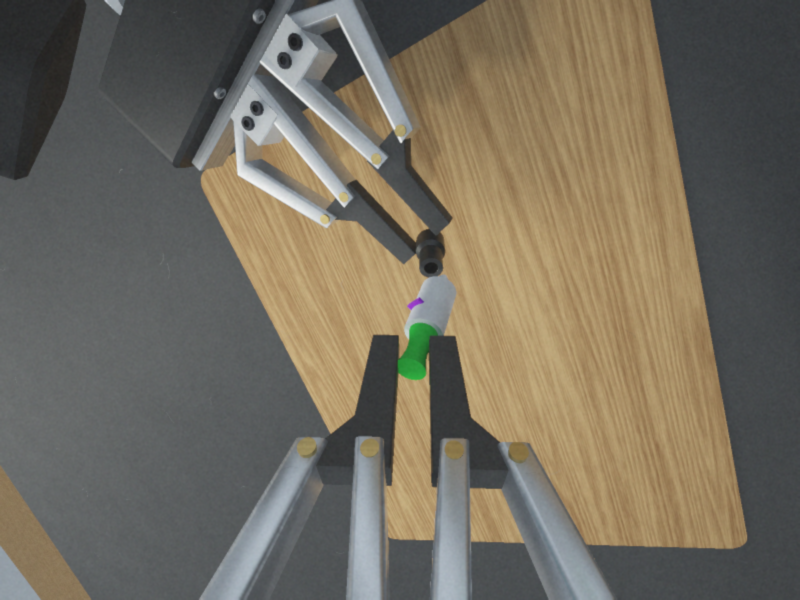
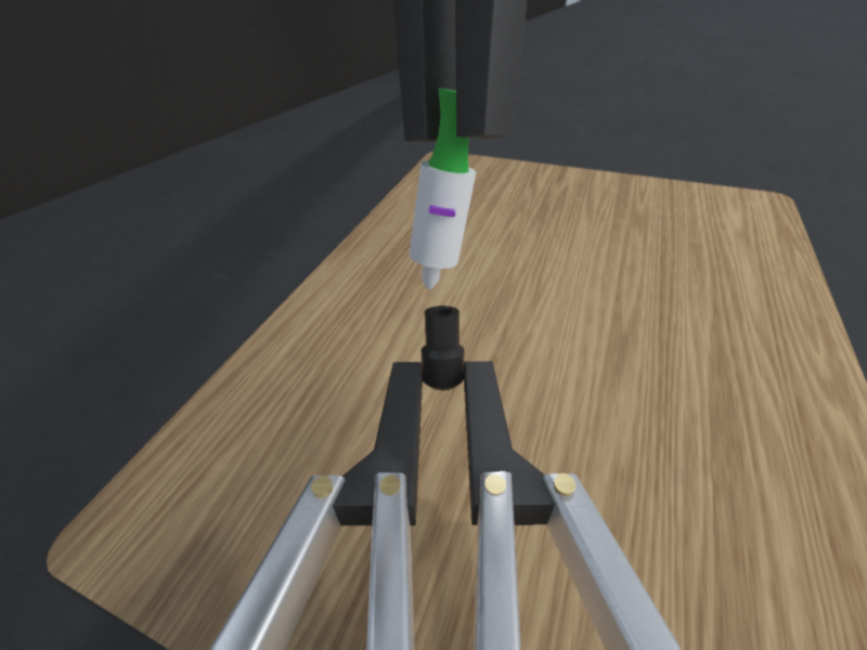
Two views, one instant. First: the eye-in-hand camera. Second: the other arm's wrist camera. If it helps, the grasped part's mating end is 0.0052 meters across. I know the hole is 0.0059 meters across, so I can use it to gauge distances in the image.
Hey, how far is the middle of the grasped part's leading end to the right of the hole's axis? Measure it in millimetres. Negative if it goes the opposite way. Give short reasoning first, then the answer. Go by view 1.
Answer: Tip at (444, 276), hole at (431, 268)
Gap along the axis ≈ 6.3 mm
Pushed straight in, it lands at (443, 267)
Its miss has a component of 12.1 px right
Scale that way ≈ 2.36 px/mm
Offset = 12.1 / 2.36 = 5.1 mm
Answer: 5.1
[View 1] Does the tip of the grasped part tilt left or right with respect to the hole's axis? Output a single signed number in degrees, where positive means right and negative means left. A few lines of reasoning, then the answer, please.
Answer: Tip at (444, 276)
50 mm back along its center line: (410, 369)
If it were straight, that would be at (451, 373)
The difference has a component of 40.7 px left
At about 3.2 px/mm, that's 40.7 / 3.2 = 12.7 mm
Its rear end leans asin(12.7 / 50) = 15° that way, so its tip points right
Answer: 15
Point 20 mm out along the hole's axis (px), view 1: (432, 298)
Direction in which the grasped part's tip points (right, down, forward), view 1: [0.28, -0.63, 0.72]
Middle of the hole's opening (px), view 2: (441, 311)
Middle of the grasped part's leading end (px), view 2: (428, 287)
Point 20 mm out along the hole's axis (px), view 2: (440, 242)
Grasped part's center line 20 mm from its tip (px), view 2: (439, 221)
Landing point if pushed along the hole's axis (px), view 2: (429, 307)
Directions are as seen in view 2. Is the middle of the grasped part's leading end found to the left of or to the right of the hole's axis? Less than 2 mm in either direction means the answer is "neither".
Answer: Left
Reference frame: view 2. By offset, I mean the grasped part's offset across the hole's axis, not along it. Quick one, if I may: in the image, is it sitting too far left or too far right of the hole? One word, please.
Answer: left
